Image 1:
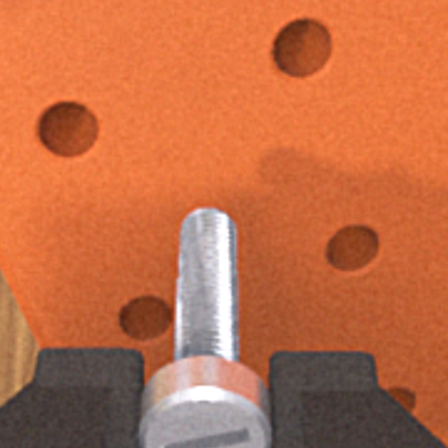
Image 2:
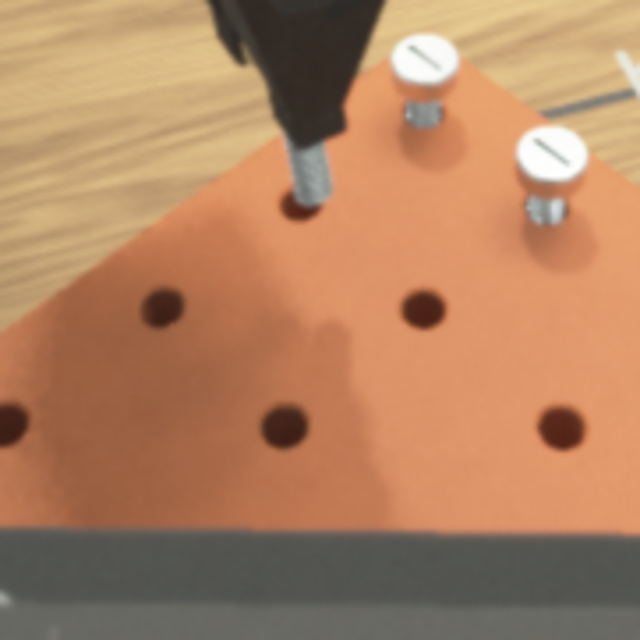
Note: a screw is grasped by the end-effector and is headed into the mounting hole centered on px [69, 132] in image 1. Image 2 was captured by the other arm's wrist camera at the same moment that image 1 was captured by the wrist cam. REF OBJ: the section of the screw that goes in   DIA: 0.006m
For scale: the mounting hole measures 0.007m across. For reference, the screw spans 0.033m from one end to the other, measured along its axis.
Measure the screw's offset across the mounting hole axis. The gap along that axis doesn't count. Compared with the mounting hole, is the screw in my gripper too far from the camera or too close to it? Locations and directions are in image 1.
It's too far from the camera.
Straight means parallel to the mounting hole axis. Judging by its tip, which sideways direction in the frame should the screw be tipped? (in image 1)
Left
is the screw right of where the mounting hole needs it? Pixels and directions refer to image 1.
yes
